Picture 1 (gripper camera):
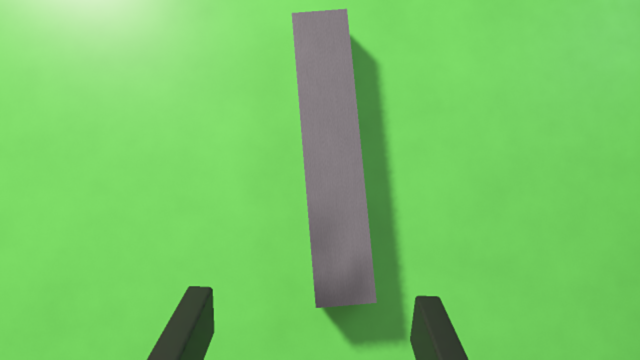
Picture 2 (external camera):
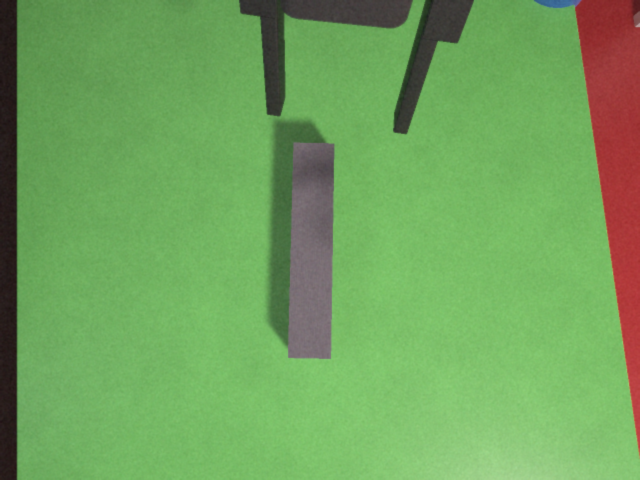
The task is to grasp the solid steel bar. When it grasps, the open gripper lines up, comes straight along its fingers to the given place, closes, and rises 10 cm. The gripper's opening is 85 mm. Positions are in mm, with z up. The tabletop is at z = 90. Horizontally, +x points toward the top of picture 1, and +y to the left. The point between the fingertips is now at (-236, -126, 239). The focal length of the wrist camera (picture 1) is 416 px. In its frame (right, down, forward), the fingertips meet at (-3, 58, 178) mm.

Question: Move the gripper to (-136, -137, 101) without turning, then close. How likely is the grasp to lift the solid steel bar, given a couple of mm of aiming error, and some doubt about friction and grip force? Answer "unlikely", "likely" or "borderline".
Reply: borderline
